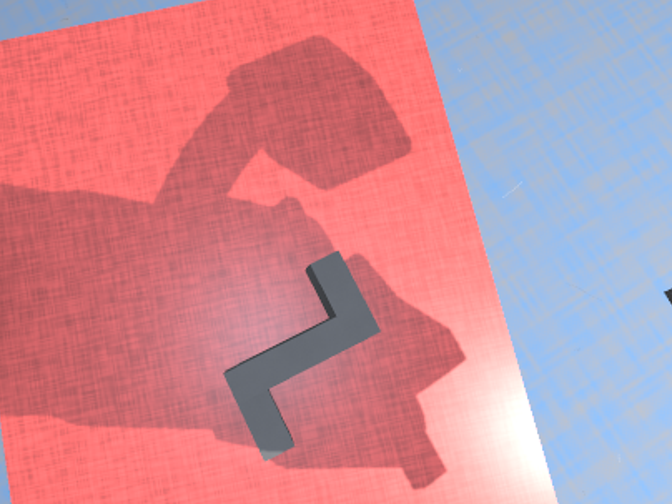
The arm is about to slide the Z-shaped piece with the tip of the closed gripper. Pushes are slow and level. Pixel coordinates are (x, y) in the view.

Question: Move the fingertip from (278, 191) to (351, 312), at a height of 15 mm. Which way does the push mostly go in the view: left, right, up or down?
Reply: down

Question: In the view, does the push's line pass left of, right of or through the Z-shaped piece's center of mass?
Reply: Right of it

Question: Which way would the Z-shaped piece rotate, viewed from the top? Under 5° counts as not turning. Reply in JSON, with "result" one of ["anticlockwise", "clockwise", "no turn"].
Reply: {"result": "clockwise"}
